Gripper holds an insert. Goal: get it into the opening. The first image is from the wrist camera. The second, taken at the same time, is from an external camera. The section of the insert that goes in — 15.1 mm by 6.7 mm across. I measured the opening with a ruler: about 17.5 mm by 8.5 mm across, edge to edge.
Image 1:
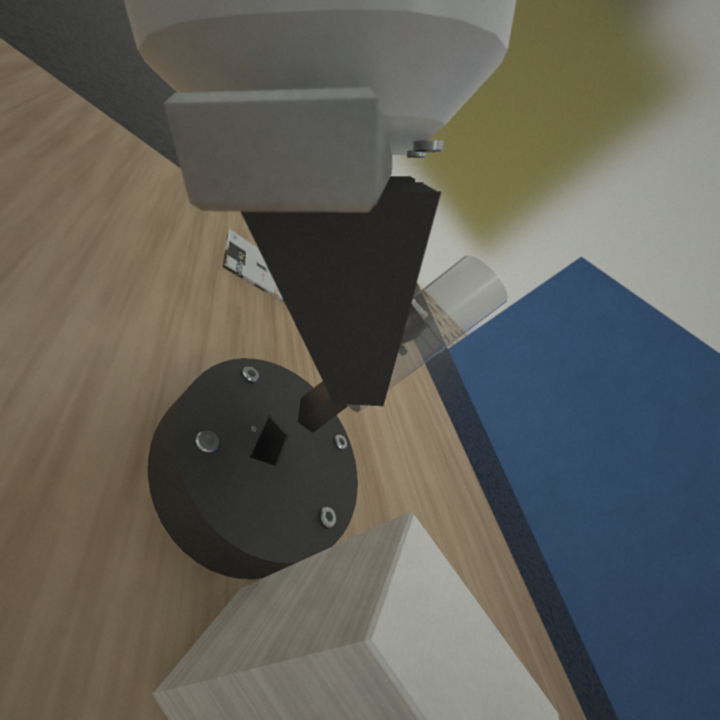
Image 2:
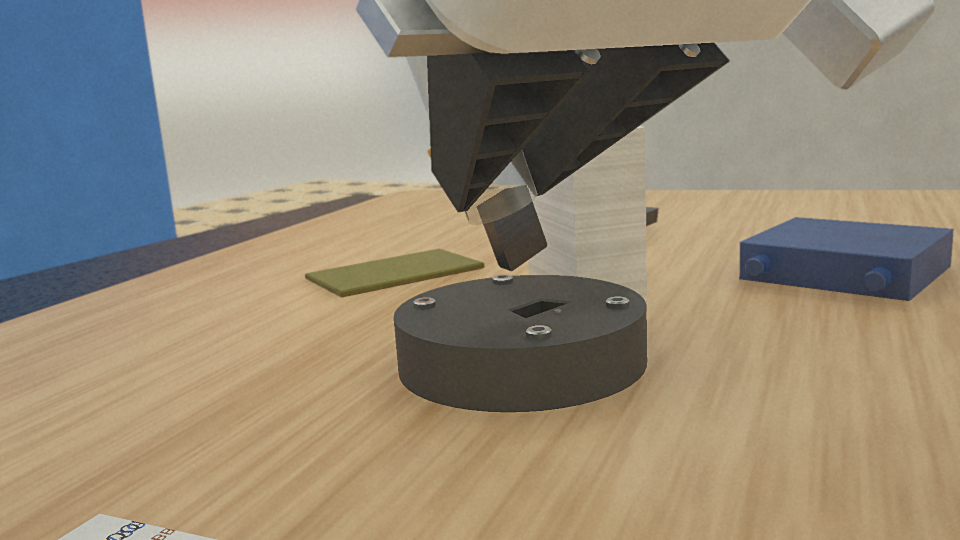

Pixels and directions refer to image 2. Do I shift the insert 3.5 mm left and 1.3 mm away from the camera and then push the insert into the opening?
No. That move goes the wrong way. Tilt the insert's back end 16.0° right and 7.0° away from the camera, pivoting on its tip. Move the insert 3.5 mm right and 1.3 mm away from the camera. Then guide it straight in.
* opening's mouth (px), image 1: (272, 442)
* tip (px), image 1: (305, 416)
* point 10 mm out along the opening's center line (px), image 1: (291, 427)
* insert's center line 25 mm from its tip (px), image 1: (367, 368)
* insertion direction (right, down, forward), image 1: [-0.71, 0.56, 0.42]
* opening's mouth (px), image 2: (536, 306)
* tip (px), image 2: (521, 258)
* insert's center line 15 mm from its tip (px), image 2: (503, 208)
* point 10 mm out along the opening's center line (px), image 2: (535, 271)
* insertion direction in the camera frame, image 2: [0.06, 0.97, 0.24]
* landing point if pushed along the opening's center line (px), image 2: (524, 308)
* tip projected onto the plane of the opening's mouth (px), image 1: (279, 436)
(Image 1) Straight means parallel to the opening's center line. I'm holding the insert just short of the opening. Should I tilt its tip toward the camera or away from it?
Away from the camera.
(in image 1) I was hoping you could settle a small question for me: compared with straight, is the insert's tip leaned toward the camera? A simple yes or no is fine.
Yes
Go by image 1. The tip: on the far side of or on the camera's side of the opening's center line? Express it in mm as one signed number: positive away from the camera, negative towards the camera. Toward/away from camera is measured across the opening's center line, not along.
3.8
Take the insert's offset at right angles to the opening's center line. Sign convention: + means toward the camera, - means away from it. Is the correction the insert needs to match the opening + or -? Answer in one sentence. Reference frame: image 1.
The correction is +.
